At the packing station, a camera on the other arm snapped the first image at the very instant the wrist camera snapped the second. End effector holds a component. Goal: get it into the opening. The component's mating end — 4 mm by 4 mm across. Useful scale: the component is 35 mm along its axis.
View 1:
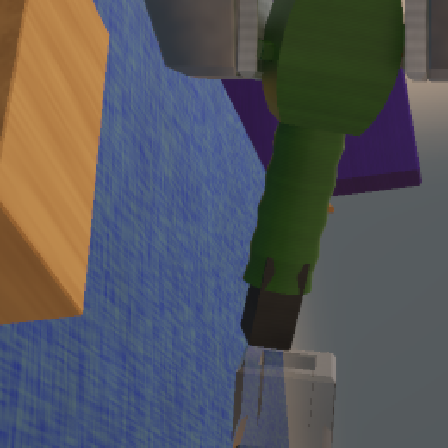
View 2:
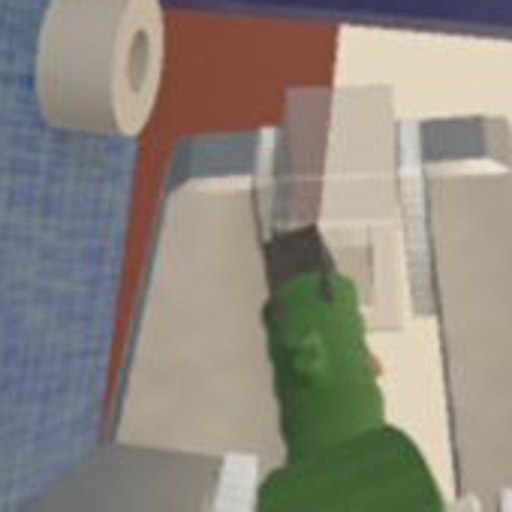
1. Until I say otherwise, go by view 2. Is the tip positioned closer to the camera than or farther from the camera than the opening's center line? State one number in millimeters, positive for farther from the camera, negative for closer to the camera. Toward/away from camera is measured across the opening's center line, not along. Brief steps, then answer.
View 2: tip at [298, 254], opening at [337, 279]
View 1: tip at [264, 339], opening at [288, 359]
Let g be the gap along the axis, d the offset away from view 2's camera, and s the offset to the right in view 2
s ≈ -2.7 mm
In view 2 it looks -1.5 mm out along the axis: 0.49 g + 0.87 d + 0.02 s = -1.5
In view 1 it looks 1.6 mm out along the axis: 0.97 g - 0.26 d - 0.04 s = 1.6
Solving: g = 0.9 mm, d = -2.2 mm
So: -2.2
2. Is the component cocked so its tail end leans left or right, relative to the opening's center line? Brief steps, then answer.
Tip at [298, 254]
20 mm back along its center line: [341, 464]
If it were straight, that would be at [283, 427]
The difference has a component of 61.0 px right
At about 17.57 px/mm, that's 61.0 / 17.57 = 3.5 mm
Its tail end leans asin(3.5 / 20) = 10° that way, so its tip points left
So: Right
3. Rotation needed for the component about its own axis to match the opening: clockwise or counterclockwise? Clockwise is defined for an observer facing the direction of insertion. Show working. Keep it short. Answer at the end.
Across its tip, its midline runs from [271, 265] to [325, 243]
Matched to the opening, that would run from [269, 257] to [327, 250]
So it's rolled about 18° counterclockwise
So: Clockwise
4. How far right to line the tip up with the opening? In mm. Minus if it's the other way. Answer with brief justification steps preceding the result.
Tip at [298, 254], opening at [337, 279]
Gap along the axis ≈ 1.0 mm
Pushed straight in, it lands at [299, 247]
Its miss has a component of 39.9 px left
Scale that way ≈ 14.61 px/mm
Offset = 39.9 / 14.61 = 2.7 mm
So: 2.7
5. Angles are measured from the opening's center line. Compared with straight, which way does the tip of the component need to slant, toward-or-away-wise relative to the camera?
Away from the camera
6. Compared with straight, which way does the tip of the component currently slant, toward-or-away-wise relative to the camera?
Toward the camera
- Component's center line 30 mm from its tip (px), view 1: [335, 26]
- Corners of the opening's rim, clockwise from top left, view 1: [265, 350], [314, 355], [313, 369], [261, 363]
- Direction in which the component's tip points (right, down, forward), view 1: [-0.20, 0.97, 0.12]
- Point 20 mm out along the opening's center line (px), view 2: [329, 456]
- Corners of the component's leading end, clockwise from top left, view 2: [260, 242], [315, 220], [336, 265], [282, 287]
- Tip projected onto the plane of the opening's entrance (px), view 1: [263, 349]
